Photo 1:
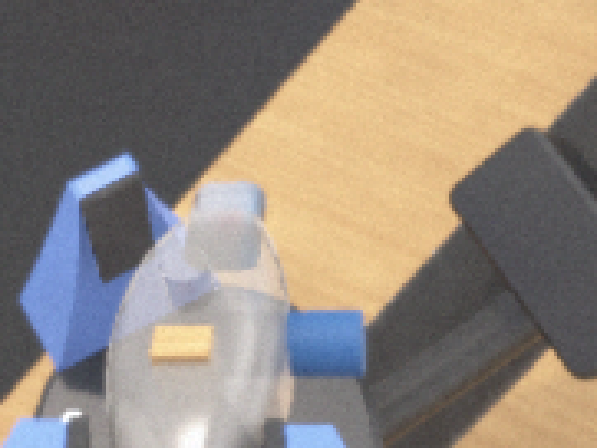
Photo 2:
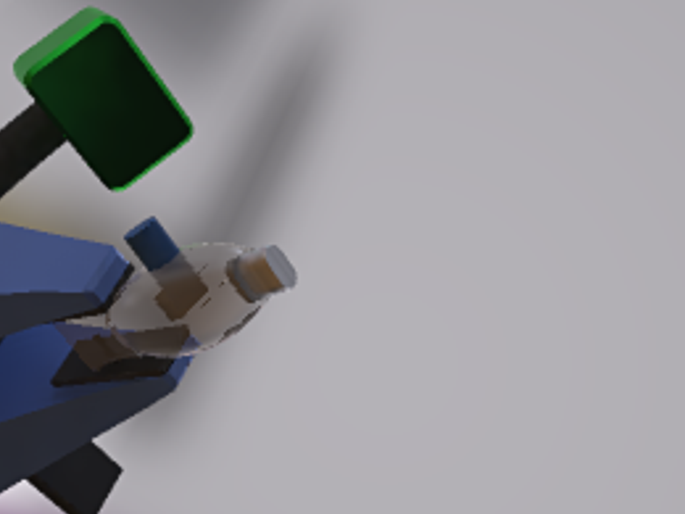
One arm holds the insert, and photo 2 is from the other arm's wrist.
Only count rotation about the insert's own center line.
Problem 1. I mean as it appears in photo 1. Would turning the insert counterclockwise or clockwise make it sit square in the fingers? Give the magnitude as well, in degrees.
11° clockwise
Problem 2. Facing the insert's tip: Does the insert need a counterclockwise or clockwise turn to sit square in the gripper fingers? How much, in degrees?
11° counterclockwise
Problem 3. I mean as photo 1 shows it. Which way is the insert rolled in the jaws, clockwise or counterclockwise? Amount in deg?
11° counterclockwise
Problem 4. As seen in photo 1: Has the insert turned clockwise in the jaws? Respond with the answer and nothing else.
No
